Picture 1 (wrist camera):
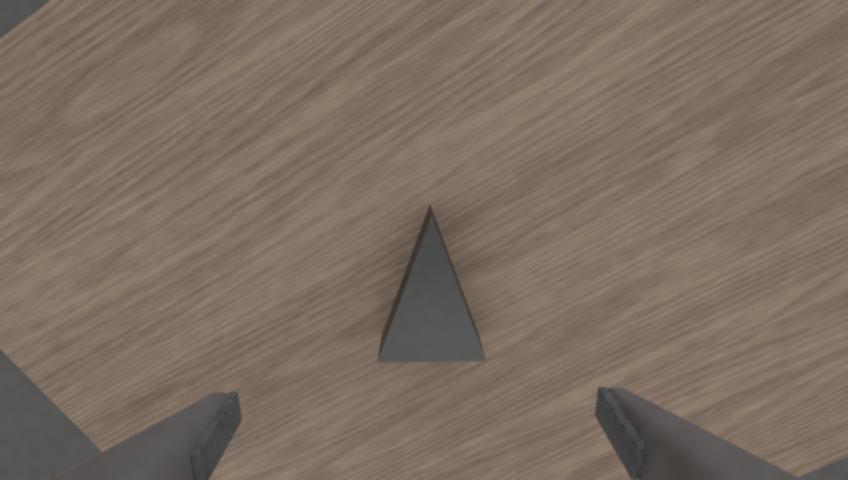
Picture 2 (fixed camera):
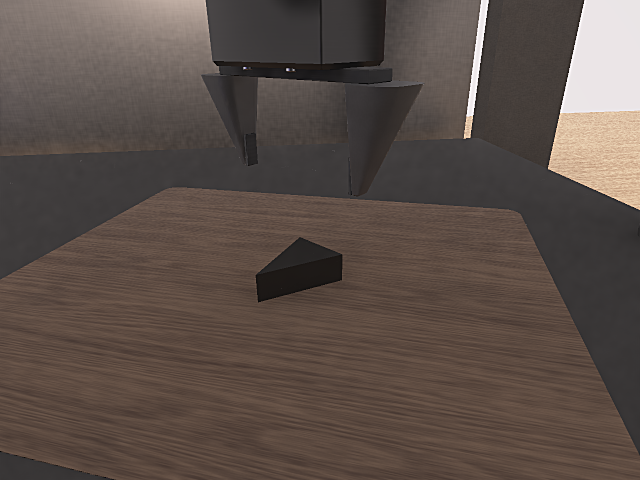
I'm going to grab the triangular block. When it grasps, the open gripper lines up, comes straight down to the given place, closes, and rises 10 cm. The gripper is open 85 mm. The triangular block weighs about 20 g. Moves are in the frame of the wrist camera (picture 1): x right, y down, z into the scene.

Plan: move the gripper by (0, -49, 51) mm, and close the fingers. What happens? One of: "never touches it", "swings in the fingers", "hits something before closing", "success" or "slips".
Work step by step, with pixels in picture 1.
Open fingertips: (301, 213) and (540, 211)
Their height above the table: 10 mm
Way in: clear.
The fingers overlap it by 9 mm from their tips.
Width at the pads: 2 mm
Once gripped, the pads press on it about 20° from head-on.
Weight: about 20 g
Center of mass: (430, 304), 34 mm horizontally from the middle of where it's gripped
The pads can hold that.
Answer: success

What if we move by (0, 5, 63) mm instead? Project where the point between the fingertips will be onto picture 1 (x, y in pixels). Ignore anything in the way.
(420, 355)

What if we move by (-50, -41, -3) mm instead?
(205, 231)

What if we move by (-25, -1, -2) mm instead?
(313, 399)
